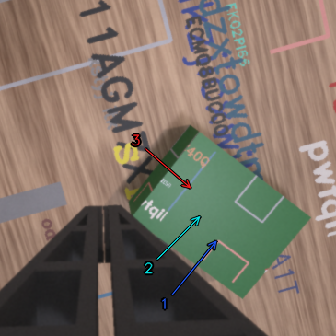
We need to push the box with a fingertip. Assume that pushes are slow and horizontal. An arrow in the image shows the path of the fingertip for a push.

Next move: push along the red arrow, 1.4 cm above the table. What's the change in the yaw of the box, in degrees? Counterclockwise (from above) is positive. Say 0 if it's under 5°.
0
